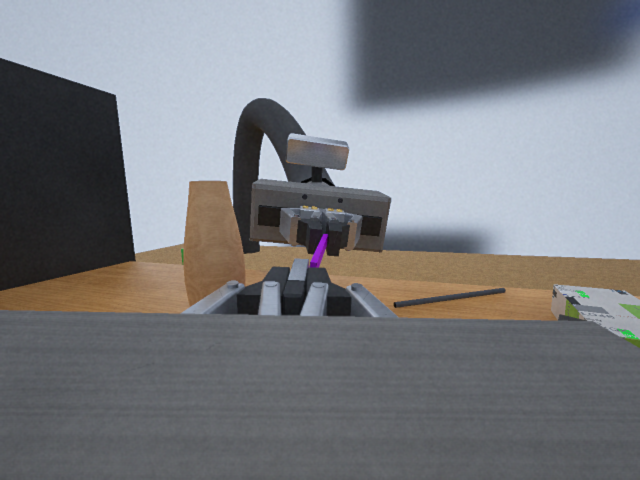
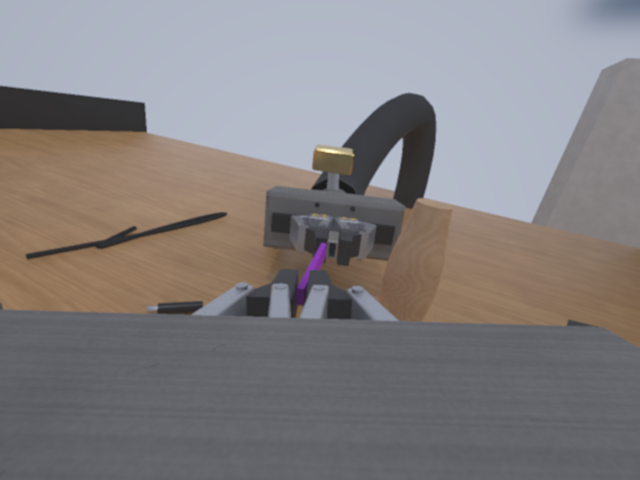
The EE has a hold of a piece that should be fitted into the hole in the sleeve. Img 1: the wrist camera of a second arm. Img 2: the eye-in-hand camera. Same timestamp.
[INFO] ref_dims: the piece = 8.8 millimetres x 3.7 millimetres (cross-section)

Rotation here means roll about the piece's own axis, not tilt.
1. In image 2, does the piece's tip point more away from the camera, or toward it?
away
